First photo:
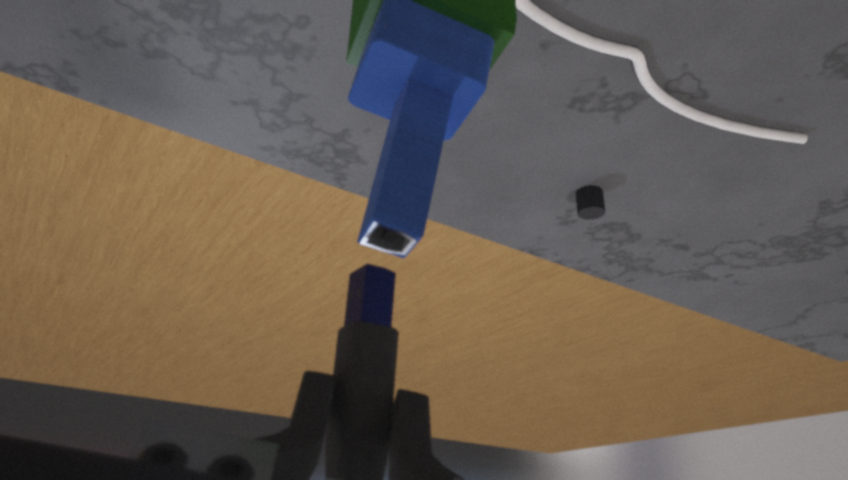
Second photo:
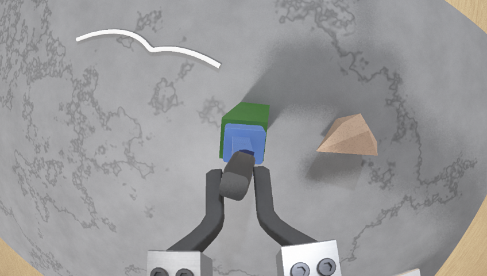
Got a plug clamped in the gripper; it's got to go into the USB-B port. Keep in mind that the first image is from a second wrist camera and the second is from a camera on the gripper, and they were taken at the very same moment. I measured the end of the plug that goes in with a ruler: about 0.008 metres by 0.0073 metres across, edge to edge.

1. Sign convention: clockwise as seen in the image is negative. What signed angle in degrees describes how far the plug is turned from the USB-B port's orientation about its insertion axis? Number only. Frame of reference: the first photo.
-10.8
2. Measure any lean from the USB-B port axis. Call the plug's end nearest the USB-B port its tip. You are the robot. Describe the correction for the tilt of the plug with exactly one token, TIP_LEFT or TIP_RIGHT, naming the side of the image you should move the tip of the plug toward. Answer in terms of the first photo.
TIP_RIGHT
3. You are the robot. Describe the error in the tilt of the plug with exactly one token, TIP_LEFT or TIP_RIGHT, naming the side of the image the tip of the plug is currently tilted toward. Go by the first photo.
TIP_LEFT
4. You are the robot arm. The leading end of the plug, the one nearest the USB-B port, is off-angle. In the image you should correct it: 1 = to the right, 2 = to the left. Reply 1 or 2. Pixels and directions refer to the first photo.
1
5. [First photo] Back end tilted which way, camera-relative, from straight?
Away from the camera.
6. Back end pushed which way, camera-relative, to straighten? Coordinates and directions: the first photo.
Toward the camera.
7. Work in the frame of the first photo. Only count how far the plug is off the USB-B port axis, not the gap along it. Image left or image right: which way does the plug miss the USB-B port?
Image left
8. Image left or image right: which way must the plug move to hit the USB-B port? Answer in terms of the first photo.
Image right
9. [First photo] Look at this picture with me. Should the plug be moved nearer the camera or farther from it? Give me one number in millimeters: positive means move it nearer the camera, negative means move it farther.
+6.3 mm
